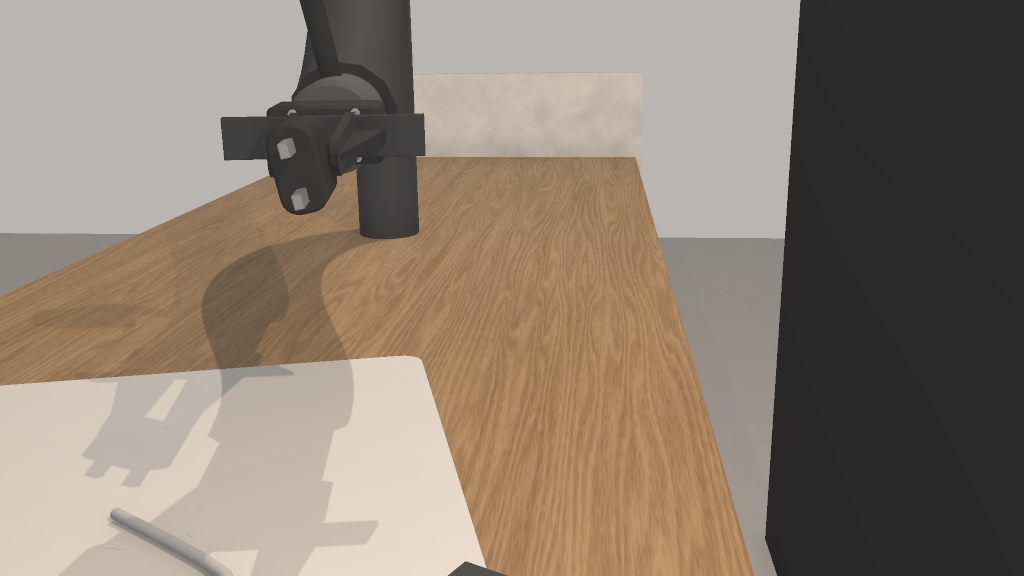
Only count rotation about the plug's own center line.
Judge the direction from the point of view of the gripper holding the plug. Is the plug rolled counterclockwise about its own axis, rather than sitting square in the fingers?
No

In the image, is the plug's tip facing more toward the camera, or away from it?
Toward
